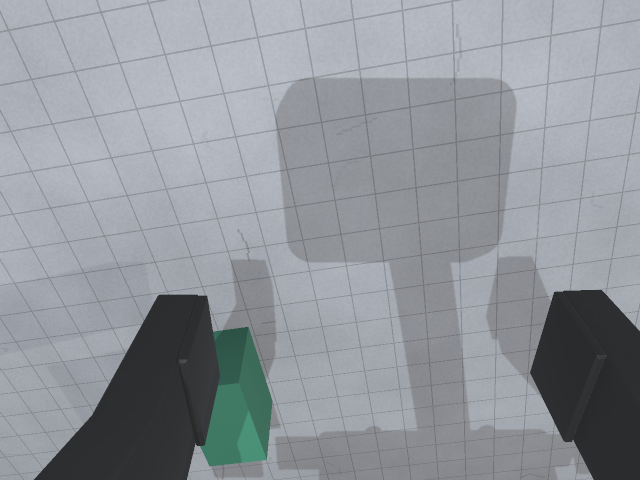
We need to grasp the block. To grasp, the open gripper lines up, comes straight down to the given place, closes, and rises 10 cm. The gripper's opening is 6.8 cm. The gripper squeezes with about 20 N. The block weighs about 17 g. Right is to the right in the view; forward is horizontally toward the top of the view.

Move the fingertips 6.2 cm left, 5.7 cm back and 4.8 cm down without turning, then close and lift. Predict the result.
It's held firmly, and lifts cleanly.

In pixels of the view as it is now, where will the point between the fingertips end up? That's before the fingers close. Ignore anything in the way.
[175, 365]

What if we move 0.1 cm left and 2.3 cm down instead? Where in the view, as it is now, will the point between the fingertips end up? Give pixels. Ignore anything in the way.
[365, 271]

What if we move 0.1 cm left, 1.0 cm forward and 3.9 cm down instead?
[360, 204]

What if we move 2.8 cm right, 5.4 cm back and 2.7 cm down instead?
[447, 407]
